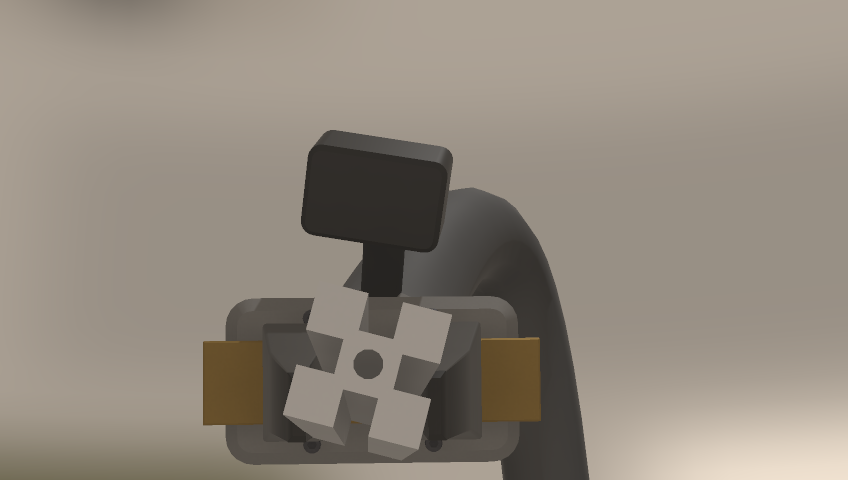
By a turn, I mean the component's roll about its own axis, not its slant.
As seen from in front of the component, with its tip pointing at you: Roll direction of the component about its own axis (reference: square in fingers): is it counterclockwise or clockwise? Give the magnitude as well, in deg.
15° clockwise
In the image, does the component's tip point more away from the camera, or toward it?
Toward
